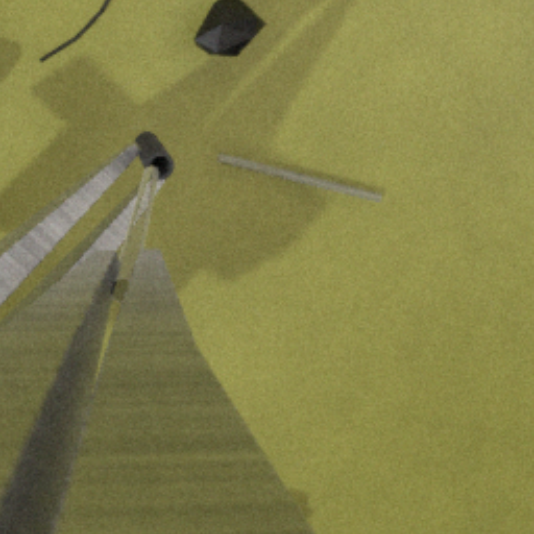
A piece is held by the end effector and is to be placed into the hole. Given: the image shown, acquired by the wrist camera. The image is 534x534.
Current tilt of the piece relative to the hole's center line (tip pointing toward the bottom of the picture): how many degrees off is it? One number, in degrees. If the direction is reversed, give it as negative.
-1

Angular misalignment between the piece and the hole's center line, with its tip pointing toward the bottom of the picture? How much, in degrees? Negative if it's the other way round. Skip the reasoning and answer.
-1

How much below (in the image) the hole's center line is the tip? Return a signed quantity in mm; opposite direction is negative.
0.4

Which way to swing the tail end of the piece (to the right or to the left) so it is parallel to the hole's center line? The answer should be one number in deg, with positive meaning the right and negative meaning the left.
10

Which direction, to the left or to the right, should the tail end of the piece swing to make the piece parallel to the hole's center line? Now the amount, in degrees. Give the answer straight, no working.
Right, 10°

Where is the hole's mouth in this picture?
(159, 166)

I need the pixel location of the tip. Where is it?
(151, 173)

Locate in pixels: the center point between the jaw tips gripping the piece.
(128, 261)

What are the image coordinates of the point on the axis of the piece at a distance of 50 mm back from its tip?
(139, 223)

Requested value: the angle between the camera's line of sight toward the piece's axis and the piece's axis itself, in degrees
15°

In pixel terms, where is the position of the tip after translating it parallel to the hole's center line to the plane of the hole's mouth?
(148, 167)
